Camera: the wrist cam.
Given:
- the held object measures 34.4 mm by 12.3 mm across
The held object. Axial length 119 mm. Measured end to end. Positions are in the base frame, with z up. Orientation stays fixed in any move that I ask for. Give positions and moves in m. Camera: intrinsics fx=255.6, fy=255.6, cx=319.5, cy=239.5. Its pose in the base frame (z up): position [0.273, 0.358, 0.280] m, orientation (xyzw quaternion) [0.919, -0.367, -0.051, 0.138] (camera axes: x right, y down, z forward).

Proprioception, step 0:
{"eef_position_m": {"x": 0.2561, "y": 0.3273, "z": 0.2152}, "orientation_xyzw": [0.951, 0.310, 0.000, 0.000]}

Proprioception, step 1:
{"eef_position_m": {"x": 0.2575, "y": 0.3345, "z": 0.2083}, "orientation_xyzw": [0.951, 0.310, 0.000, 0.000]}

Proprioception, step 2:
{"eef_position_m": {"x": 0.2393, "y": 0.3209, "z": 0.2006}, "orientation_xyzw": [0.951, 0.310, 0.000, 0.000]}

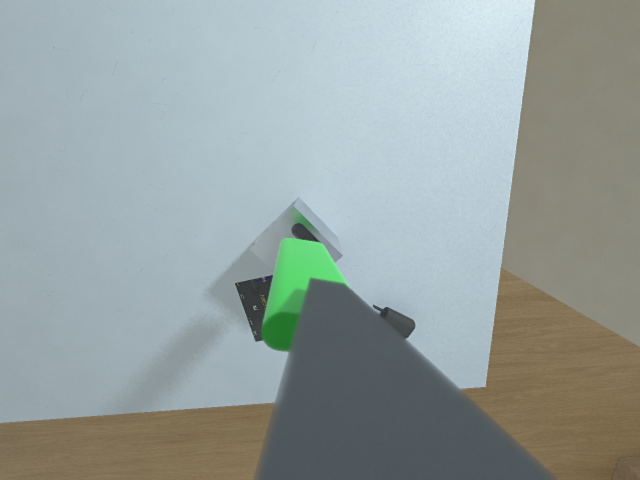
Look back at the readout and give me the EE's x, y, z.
{"x": 0.2393, "y": 0.3209, "z": 0.2006}

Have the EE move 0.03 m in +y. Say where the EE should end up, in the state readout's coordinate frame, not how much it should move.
{"x": 0.2393, "y": 0.3509, "z": 0.2006}

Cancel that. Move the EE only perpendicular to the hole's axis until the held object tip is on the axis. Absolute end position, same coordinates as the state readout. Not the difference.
{"x": 0.2375, "y": 0.3164, "z": 0.2006}

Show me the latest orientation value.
[0.951, 0.310, 0.000, 0.000]
